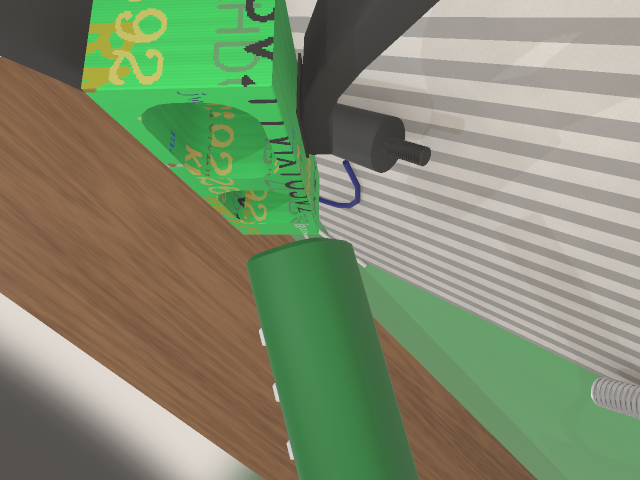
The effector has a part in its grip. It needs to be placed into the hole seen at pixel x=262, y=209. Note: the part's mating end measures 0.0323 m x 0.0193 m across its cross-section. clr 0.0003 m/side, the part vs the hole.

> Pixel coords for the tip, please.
(301, 249)
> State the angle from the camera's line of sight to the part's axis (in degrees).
82
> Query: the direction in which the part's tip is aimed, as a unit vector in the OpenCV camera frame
[-0.26, -0.95, 0.14]
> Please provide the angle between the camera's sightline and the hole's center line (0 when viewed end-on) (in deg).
74
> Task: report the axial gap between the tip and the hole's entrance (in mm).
14.3
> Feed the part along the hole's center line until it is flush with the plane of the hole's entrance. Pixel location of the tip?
(303, 192)
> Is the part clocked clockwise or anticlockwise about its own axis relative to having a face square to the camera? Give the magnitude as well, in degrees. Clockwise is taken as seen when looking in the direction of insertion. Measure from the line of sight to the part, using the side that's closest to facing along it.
22° anticlockwise
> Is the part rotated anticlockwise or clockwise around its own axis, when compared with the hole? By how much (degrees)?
18° anticlockwise
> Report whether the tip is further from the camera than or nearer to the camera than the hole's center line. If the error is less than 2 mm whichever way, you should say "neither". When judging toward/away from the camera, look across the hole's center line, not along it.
Nearer
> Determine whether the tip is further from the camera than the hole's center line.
No
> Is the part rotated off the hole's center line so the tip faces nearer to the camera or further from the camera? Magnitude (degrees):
2° nearer
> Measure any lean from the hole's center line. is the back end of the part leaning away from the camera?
yes
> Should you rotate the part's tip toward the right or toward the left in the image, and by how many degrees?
Toward the right, 16°
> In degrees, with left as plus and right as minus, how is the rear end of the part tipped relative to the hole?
-16°
